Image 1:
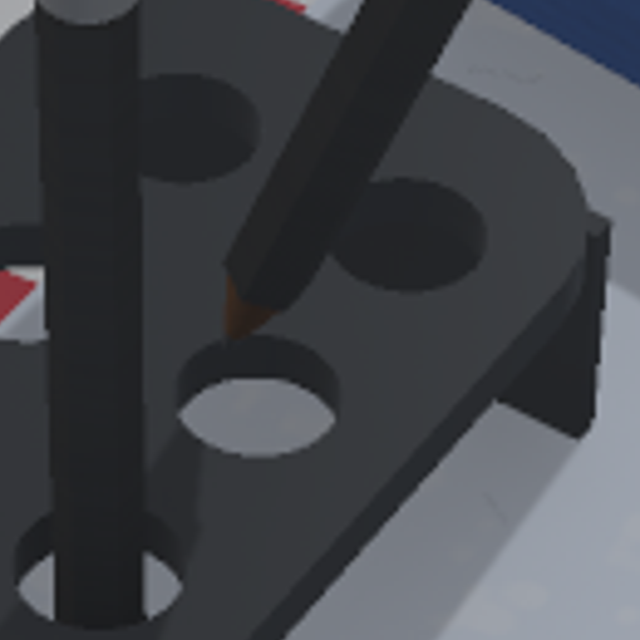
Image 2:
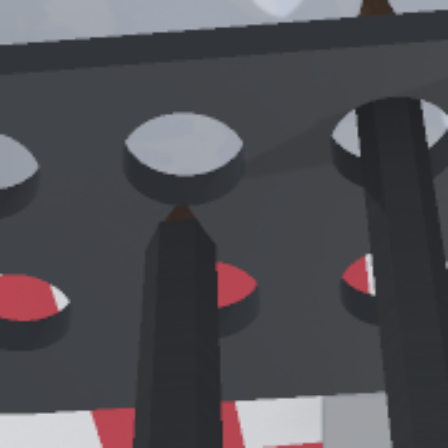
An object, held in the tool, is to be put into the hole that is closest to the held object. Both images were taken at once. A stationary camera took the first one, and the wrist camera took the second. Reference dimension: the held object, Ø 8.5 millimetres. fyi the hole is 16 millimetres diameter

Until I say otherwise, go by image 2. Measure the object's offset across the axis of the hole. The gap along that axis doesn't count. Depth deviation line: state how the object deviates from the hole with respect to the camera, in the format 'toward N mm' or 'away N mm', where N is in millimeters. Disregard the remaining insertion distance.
away 4.2 mm

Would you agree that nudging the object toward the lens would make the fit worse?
No

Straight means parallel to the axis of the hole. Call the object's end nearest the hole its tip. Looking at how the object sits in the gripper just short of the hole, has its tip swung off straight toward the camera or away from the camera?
Its tip has swung 21° away from the camera.

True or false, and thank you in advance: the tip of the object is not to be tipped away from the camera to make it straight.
True

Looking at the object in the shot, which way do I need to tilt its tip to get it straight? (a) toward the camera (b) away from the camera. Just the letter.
a
